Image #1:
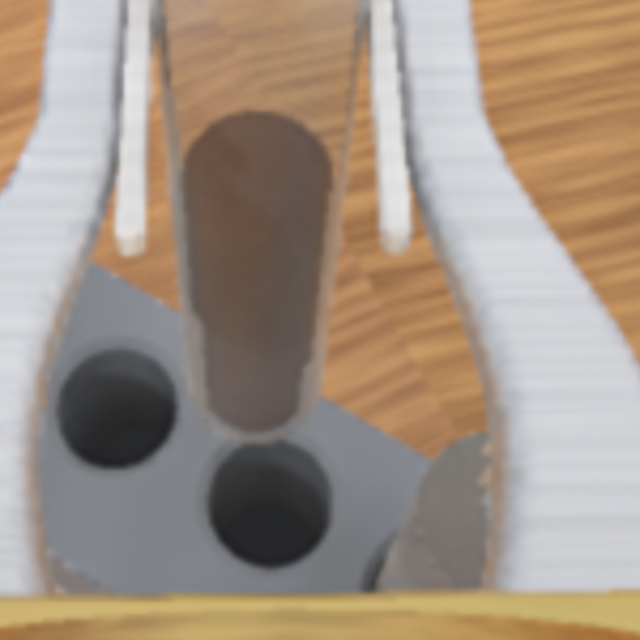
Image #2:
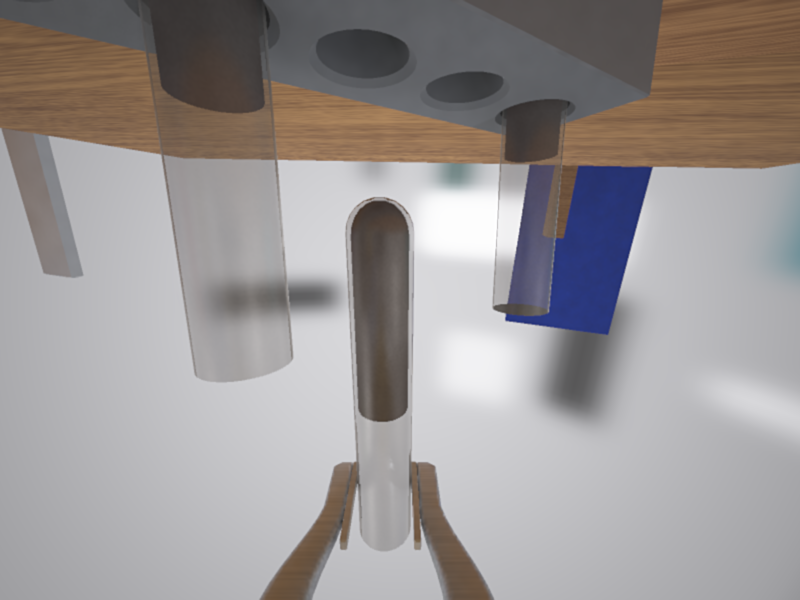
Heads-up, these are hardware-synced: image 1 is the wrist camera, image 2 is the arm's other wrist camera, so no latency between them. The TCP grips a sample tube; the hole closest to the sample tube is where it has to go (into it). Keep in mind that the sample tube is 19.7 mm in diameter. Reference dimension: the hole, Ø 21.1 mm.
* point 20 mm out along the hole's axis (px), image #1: (271, 471)
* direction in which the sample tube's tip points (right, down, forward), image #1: [-0.01, 0.59, 0.81]

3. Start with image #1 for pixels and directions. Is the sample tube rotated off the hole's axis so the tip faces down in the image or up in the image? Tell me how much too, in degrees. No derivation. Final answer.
down, 4.9°

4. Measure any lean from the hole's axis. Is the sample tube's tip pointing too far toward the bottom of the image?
Yes

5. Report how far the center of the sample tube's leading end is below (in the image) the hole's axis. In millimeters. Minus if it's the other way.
-8.8

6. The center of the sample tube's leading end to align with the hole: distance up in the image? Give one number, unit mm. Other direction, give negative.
-8.8
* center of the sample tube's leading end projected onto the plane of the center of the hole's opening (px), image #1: (255, 446)
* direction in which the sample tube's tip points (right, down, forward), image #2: [0.00, -0.96, -0.28]
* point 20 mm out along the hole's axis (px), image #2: (366, 157)
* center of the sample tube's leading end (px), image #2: (379, 197)
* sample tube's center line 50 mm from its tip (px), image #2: (382, 361)
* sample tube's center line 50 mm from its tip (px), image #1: (256, 244)
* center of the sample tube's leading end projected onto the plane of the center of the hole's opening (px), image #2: (377, 82)
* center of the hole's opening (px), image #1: (270, 499)
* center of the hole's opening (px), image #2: (363, 63)
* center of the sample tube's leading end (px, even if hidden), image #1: (254, 398)

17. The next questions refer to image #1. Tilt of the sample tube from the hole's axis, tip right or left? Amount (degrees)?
left, 0.4°
